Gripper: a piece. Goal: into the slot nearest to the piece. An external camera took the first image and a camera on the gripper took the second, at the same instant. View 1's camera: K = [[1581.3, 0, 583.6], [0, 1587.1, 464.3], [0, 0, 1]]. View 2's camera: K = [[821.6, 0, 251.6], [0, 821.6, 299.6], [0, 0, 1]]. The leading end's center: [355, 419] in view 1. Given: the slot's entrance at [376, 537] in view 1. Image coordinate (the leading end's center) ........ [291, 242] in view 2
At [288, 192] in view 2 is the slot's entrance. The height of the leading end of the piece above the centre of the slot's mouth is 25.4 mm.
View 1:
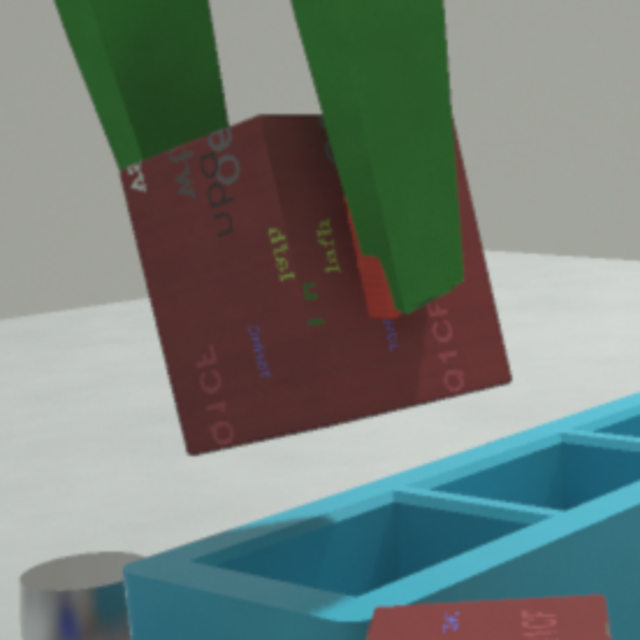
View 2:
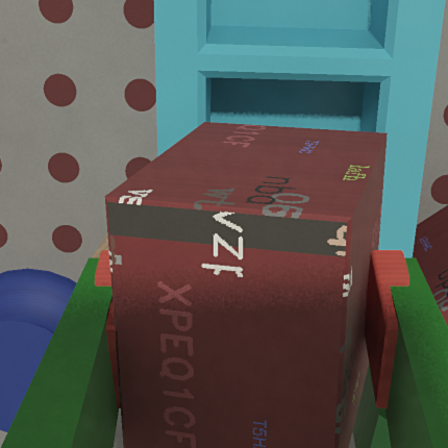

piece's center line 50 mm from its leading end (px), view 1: [297, 172]
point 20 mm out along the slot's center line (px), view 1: [369, 442]
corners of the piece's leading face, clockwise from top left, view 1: [192, 456], [374, 413], [509, 384], [332, 426]
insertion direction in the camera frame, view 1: [0.04, 0.97, 0.24]
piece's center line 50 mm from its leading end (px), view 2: [234, 341]
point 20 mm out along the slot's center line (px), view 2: [291, 221]
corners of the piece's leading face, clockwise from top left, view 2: [208, 124], [384, 135], [368, 352], [212, 334]
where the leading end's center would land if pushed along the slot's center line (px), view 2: [286, 203]
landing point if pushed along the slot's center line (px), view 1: [365, 541]
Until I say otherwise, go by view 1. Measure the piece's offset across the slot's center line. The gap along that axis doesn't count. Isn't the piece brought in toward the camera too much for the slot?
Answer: Yes
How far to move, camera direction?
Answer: 2.1 mm away from the camera.
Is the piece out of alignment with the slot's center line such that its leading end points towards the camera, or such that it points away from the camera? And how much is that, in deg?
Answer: towards, 11°
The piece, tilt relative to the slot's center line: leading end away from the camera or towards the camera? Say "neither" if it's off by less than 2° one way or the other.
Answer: towards
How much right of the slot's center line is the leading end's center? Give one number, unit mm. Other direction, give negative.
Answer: -2.3
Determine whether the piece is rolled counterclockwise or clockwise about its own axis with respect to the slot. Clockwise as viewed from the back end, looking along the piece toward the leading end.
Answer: counterclockwise
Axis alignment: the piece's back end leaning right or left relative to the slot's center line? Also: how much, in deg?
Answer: left, 9°
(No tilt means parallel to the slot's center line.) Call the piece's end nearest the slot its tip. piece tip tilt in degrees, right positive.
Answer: 9
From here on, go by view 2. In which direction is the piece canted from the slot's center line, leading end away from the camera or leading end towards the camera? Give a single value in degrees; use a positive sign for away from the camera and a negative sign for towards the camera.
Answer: 4
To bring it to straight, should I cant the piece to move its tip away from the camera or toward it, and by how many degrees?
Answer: Tip toward the camera, 4°
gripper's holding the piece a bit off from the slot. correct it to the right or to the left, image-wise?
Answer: to the right
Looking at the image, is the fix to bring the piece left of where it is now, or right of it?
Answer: The fix is to bring it right.
